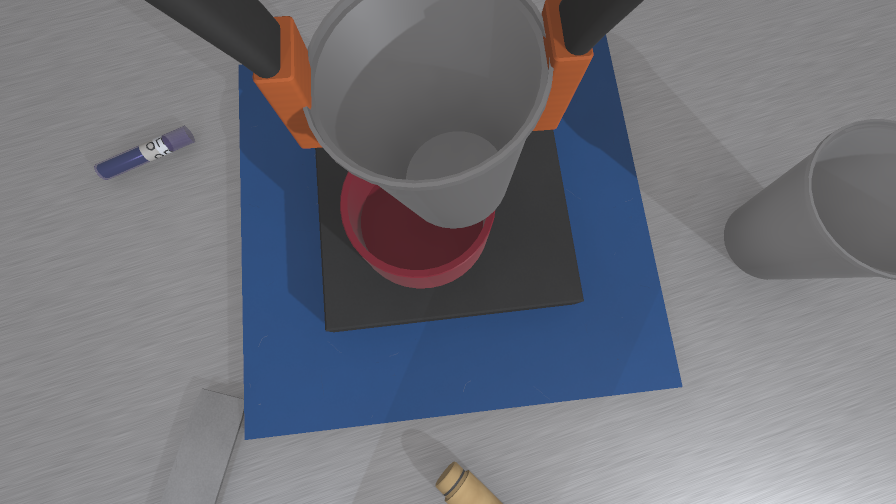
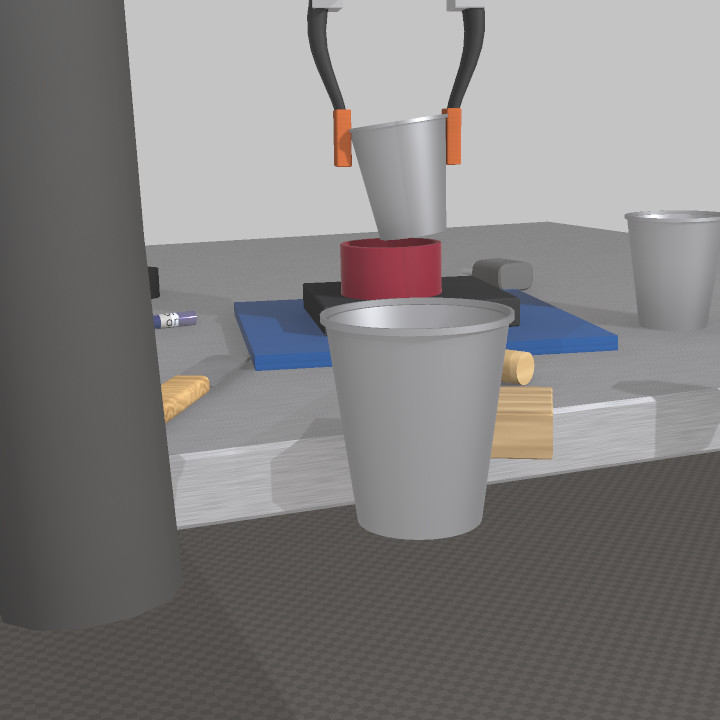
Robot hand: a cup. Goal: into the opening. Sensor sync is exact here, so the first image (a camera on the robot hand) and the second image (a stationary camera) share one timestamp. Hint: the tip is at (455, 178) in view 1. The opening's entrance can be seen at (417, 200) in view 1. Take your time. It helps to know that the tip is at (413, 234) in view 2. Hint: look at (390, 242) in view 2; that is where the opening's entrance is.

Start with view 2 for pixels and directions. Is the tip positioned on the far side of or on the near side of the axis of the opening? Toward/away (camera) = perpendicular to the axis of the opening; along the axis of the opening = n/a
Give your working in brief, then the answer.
View 2: tip at (413, 234), opening at (390, 242)
View 1: tip at (455, 178), opening at (417, 200)
Let g be the gap along the axis, d the offset away from view 2's camera, and s the offset to the right in view 2
s ≈ 13.4 mm
In view 2 it looks 4.5 mm out along the axis: 0.99 g + 0.1 d = 4.5
In view 1 it looks 5.4 mm out along the axis: 0.33 g + 0.9 d - 0.27 s = 5.4
Solving: g = 3.7 mm, d = 8.7 mm
=> Far side
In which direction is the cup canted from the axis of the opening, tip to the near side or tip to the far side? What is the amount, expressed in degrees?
Near side, 1 deg
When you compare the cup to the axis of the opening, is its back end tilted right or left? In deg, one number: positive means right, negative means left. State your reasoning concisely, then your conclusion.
Tip at (413, 234)
50 mm back along its center line: (400, 148)
If it were straight, that would be at (412, 147)
The difference has a component of 11.2 px left
At about 1.73 px/mm, that's 11.2 / 1.73 = 6.5 mm
Its back end leans asin(6.5 / 50) = 7° that way, so its tip points right
=> -7
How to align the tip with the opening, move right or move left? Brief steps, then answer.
Tip at (413, 234), opening at (390, 242)
Gap along the axis ≈ 3.6 mm
Pushed straight in, it lands at (413, 240)
Its miss has a component of 22.9 px right
Scale that way ≈ 1.72 px/mm
Offset = 22.9 / 1.72 = 13.3 mm
=> Left
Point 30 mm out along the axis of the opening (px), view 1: (411, 169)
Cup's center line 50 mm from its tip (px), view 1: (433, 104)
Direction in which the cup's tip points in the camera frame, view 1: [0.13, 0.23, 0.96]
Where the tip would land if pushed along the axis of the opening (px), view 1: (455, 181)
